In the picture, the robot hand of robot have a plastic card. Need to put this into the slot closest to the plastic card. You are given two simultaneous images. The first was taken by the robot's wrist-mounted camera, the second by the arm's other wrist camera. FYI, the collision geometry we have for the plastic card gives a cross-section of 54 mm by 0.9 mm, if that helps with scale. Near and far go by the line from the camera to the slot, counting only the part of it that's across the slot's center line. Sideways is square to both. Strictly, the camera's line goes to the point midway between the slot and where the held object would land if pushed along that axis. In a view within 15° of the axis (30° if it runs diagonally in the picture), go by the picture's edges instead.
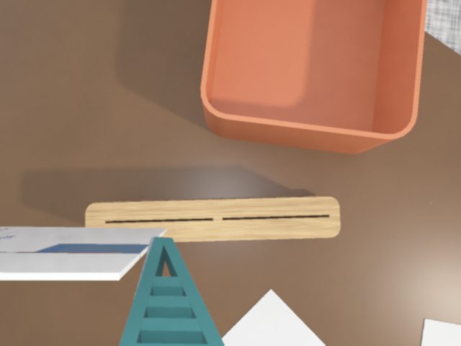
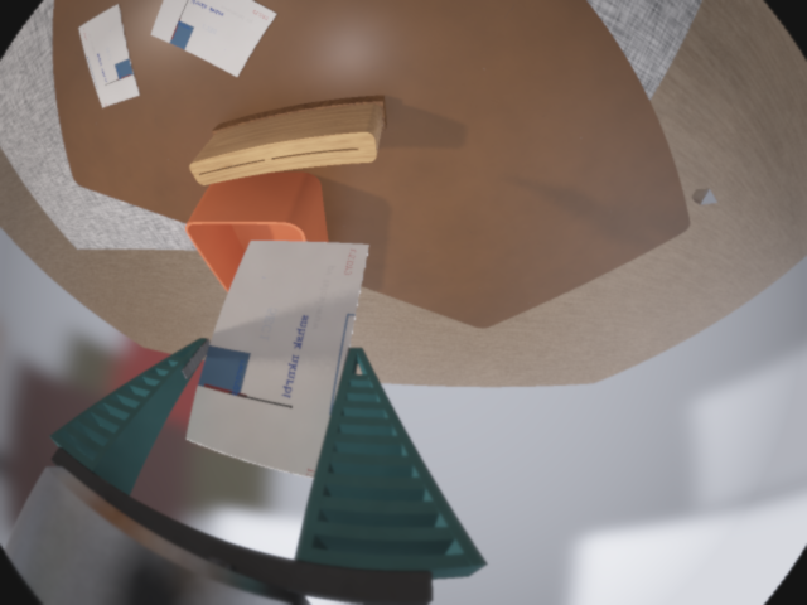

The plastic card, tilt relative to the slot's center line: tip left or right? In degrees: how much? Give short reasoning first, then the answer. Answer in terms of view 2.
Tip at x=305, y=241
50 mm back along its center line: x=269, y=357
If it were straight, that would be at x=278, y=358
The difference has a component of 8.8 px left
At about 2.89 px/mm, that's 8.8 / 2.89 = 3.0 mm
Its tail end leans asin(3.0 / 50) = 3° that way, so its tip points right
Answer: Right, 3 deg

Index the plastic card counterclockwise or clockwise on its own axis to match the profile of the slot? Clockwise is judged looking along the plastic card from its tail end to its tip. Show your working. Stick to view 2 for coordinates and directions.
Across its tip, its midline runs from x=254, y=240 to x=365, y=244
Matched to the slot, that would run from x=255, y=242 to x=365, y=242
So it's rolled about 2° clockwise
Answer: Counterclockwise

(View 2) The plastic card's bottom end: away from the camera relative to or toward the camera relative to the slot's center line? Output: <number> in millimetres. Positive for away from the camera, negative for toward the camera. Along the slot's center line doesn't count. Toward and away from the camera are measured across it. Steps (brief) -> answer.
Tip at x=305, y=241, slot at x=312, y=153
Gap along the axis ≈ 68.7 mm
Pushed straight in, it lands at x=335, y=151
Its miss has a component of 9.8 px toward the camera
Scale that way ≈ 1.4 px/mm
Offset = 9.8 / 1.4 = 7.0 mm
Answer: -7.0
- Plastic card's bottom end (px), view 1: x=86, y=228
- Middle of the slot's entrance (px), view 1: x=158, y=220
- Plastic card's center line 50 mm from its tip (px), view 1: x=23, y=245
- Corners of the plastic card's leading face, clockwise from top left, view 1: x=7, y=226, x=162, y=228, x=162, y=230, x=7, y=229
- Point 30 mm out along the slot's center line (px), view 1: x=148, y=223
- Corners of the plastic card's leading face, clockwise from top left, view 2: x=253, y=240, x=365, y=244, x=365, y=245, x=254, y=241
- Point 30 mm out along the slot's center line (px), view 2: x=298, y=185
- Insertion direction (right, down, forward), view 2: [0.03, -0.88, 0.47]
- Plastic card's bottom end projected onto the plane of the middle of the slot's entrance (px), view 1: x=131, y=221
